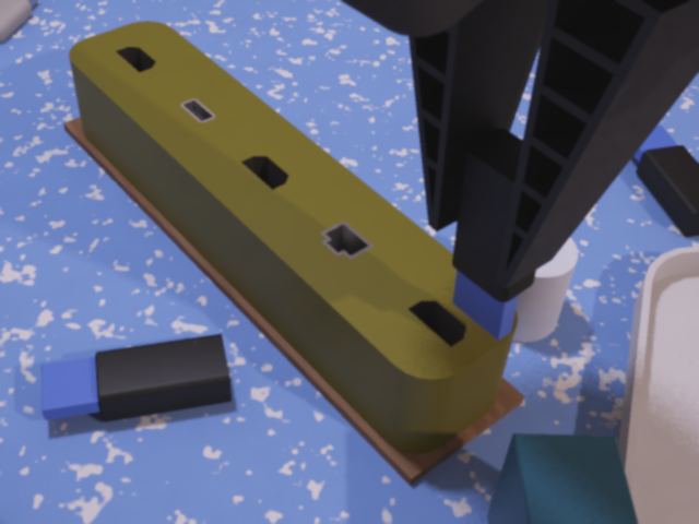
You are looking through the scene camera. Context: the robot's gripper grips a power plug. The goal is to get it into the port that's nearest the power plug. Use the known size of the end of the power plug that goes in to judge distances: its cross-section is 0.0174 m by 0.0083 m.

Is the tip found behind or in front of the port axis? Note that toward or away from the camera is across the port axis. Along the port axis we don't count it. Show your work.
Tip at [485, 314], port at [440, 320]
Gap along the axis ≈ 10.1 mm
Pushed straight in, it lands at [479, 338]
Its miss has a component of 8.9 px toward the viewer
Scale that way ≈ 2.62 px/mm
Offset = 8.9 / 2.62 = 3.4 mm
=> in front
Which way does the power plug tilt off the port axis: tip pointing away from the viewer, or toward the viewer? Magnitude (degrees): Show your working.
Tip at [485, 314]
50 mm back along its center line: [508, 174]
If it were straight, that would be at [519, 174]
The difference has a component of 1.8 px toward the viewer
At about 2.62 px/mm, that's 1.8 / 2.62 = 0.7 mm
Its rear end leans asin(0.7 / 50) = 1° that way, so its tip points away from the viewer
=> 1° away
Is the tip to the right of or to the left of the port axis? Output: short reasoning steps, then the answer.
Tip at [485, 314], port at [440, 320]
Gap along the axis ≈ 10.1 mm
Pushed straight in, it lands at [479, 338]
Its miss has a component of 42.6 px to the right
Scale that way ≈ 3.55 px/mm
Offset = 42.6 / 3.55 = 12.0 mm
=> right
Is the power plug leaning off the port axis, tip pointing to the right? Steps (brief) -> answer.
Tip at [485, 314]
50 mm back along its center line: [508, 174]
If it were straight, that would be at [519, 174]
The difference has a component of 10.3 px to the left
At about 4.28 px/mm, that's 10.3 / 4.28 = 2.4 mm
Its rear end leans asin(2.4 / 50) = 3° that way, so its tip points to the right
=> yes
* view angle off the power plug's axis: 42°
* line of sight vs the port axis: 42°
